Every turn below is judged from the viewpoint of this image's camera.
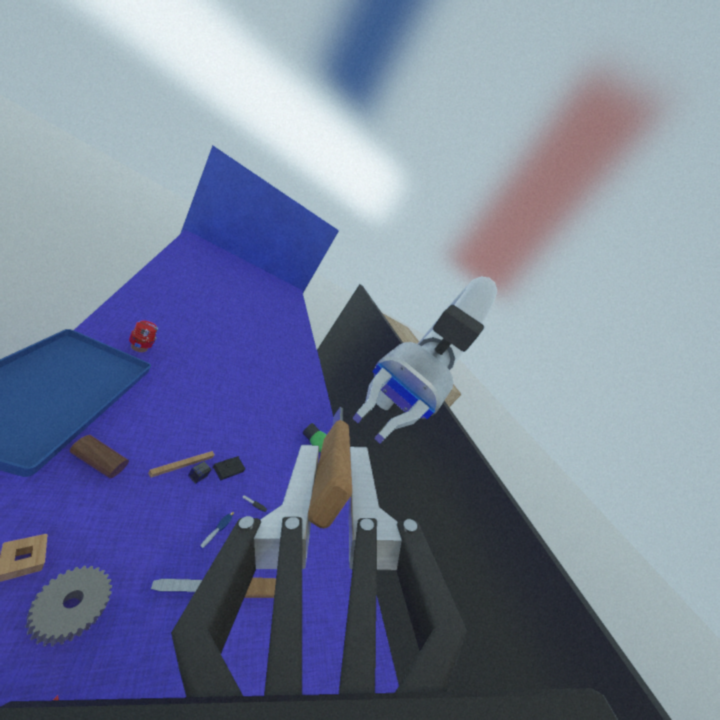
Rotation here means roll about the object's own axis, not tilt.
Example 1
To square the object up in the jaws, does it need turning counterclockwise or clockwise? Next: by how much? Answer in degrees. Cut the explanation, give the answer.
counterclockwise, 31 deg
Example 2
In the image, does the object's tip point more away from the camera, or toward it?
away
